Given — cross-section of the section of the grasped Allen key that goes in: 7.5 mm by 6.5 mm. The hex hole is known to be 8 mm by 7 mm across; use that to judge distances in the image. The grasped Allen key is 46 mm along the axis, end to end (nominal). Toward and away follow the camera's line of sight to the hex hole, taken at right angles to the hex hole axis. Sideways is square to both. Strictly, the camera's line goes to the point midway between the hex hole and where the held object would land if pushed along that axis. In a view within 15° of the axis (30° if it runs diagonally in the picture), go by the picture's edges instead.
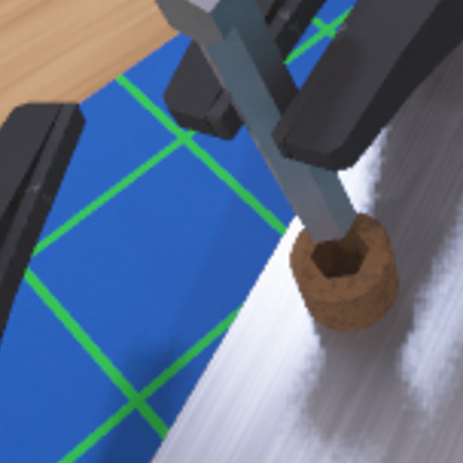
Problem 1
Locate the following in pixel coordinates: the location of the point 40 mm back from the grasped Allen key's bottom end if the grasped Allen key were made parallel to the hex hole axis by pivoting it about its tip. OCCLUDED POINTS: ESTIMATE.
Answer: (265, 17)
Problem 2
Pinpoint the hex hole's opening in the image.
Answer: (340, 253)
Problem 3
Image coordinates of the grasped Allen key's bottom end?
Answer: (330, 220)
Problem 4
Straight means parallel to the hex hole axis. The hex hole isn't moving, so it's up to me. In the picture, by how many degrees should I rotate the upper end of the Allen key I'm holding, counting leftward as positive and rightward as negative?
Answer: -6°
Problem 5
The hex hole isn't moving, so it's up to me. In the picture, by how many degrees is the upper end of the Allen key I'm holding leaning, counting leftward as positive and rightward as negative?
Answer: 6°
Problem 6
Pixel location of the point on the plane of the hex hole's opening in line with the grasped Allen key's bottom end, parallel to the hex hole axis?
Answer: (336, 241)
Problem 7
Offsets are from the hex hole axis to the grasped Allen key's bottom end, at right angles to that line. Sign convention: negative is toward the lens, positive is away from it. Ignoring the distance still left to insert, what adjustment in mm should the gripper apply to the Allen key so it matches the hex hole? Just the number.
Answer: -1.9
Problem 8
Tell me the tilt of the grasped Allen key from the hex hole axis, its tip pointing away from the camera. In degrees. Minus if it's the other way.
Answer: -5
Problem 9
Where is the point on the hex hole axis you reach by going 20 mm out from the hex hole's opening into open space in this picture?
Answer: (314, 173)
